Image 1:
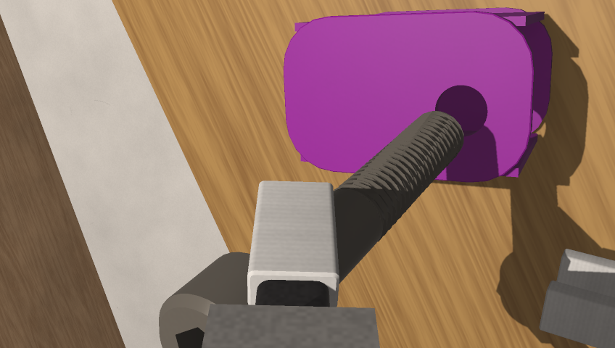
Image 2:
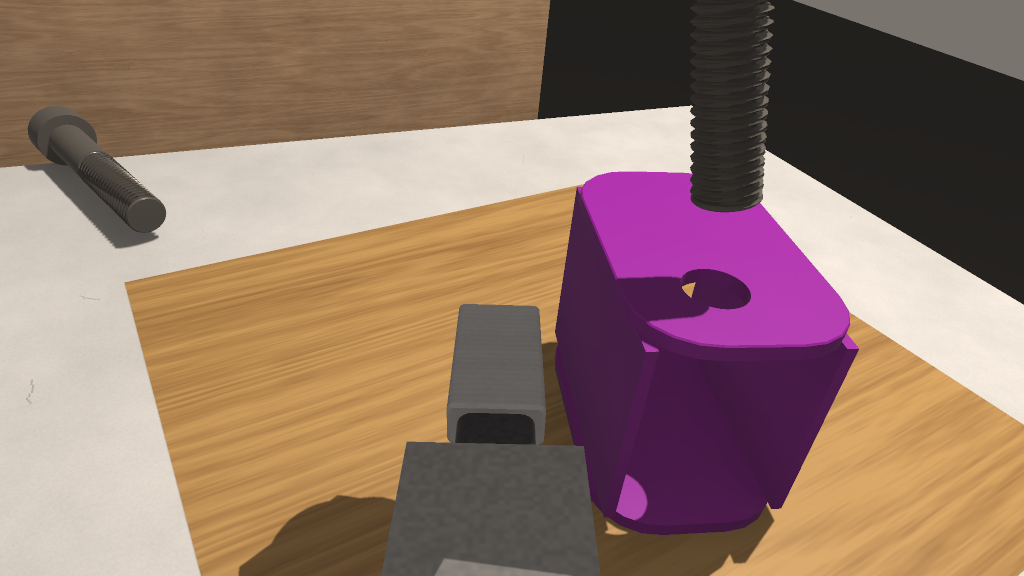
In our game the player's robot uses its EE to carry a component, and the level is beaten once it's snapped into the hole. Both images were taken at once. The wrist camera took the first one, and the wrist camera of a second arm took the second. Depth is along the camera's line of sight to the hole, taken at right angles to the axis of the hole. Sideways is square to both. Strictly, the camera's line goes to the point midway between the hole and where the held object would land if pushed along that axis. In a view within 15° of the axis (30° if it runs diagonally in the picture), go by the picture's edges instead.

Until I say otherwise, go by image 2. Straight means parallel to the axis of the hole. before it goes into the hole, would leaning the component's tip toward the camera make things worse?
yes
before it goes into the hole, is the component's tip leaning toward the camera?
yes
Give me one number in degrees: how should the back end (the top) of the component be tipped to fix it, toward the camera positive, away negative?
+1.8°
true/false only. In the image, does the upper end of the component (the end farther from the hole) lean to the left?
true
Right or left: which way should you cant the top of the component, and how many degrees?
Right, 13.3 degrees
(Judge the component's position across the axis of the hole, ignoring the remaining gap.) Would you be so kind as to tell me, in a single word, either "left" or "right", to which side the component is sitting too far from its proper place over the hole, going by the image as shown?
left
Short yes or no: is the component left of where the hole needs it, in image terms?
Yes
